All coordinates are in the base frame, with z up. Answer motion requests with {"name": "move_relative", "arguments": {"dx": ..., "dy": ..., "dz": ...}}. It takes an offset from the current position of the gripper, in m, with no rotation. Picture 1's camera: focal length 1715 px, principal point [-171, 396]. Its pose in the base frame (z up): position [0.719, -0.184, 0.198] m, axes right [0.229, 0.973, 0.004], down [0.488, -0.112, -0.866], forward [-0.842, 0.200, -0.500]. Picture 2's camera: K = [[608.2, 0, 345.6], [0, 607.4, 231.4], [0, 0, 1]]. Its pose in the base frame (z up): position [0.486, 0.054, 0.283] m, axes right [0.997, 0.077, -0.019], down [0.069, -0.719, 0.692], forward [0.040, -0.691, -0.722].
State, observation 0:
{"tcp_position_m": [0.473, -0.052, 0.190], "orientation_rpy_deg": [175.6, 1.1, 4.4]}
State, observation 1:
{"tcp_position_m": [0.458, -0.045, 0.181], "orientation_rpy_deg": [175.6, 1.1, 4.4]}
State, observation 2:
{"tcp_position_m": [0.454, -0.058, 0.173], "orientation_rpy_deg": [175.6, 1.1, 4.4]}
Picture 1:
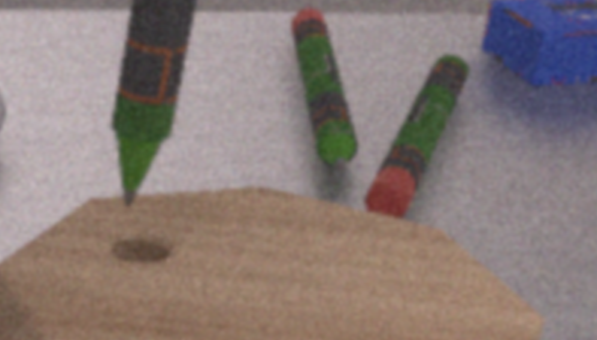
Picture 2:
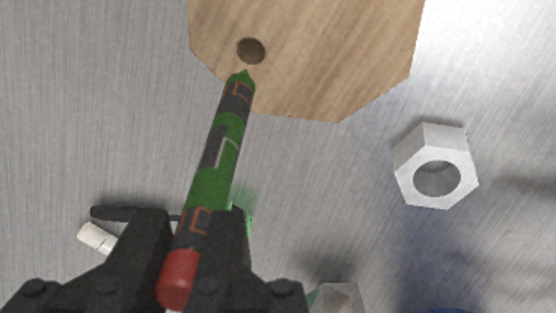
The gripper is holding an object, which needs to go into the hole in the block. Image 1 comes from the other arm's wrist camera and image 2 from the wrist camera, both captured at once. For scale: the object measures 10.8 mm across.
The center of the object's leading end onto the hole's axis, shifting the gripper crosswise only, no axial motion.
{"name": "move_relative", "arguments": {"dx": 0.001, "dy": 0.003, "dz": 0.000}}
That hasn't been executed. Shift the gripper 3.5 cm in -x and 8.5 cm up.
{"name": "move_relative", "arguments": {"dx": -0.035, "dy": 0.000, "dz": 0.085}}
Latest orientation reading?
[175.6, 1.1, 4.4]
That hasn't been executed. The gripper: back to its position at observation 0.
{"name": "move_relative", "arguments": {"dx": 0.019, "dy": 0.006, "dz": 0.017}}
